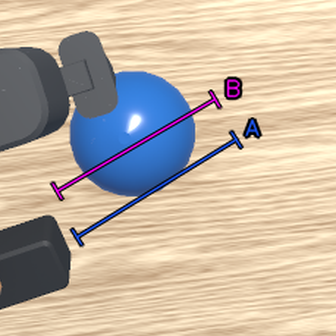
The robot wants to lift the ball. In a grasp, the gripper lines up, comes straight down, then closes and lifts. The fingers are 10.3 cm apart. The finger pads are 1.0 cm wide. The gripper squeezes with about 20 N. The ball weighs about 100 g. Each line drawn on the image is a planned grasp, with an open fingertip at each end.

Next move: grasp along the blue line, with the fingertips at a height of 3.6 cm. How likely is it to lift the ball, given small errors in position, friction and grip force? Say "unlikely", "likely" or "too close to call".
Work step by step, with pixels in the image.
Open fingertips: (76, 237) and (236, 139)
Way in: clear.
The fingers overlap it by 1.9 cm from their tips.
They only catch its edge, so the first finger pushes it aside.
Answer: unlikely
